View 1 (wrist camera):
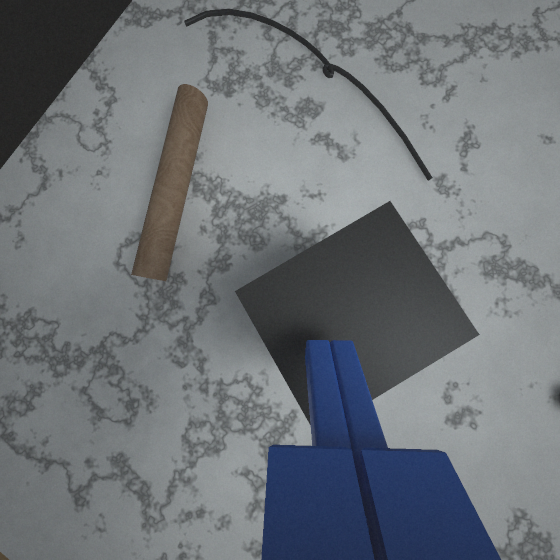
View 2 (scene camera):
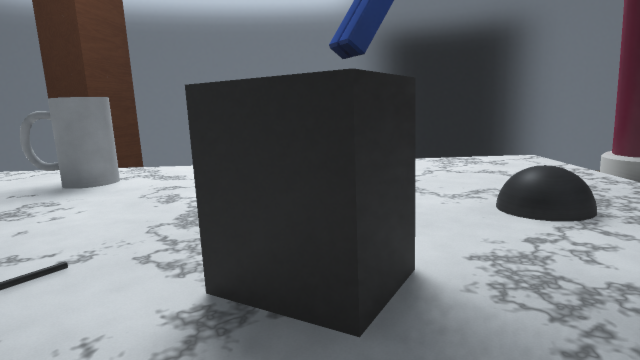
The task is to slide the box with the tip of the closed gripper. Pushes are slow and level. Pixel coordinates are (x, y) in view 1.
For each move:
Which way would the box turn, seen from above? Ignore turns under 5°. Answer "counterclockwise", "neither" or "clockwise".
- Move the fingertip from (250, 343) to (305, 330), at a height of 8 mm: counterclockwise
